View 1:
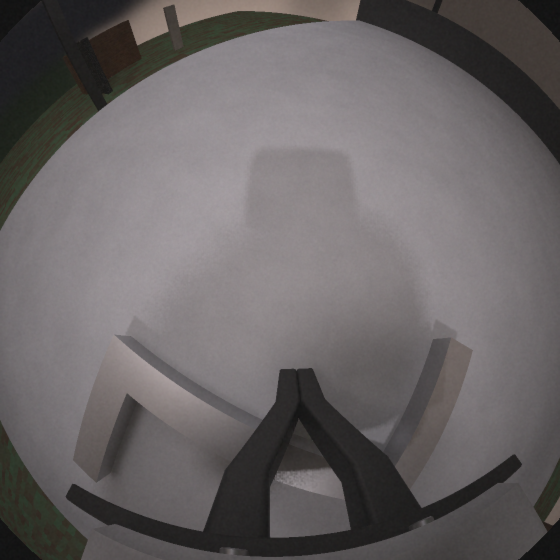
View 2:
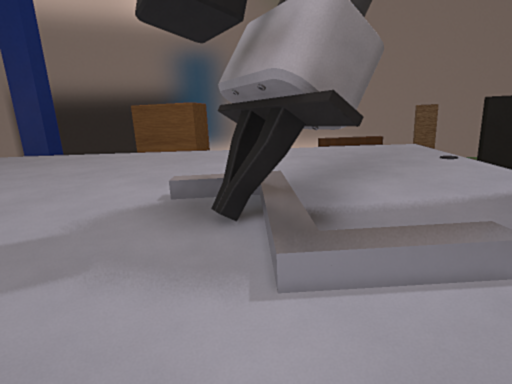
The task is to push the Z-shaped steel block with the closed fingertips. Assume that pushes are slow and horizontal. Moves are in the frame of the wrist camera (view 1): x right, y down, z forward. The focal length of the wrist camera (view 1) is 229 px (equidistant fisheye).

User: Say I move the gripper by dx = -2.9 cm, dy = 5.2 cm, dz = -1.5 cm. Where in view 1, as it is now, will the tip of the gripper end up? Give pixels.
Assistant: (234, 478)

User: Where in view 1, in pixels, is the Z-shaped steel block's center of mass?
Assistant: (259, 445)

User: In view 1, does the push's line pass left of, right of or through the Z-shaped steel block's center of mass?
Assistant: Through it

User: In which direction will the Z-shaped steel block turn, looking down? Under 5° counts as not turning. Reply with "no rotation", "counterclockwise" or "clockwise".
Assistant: no rotation
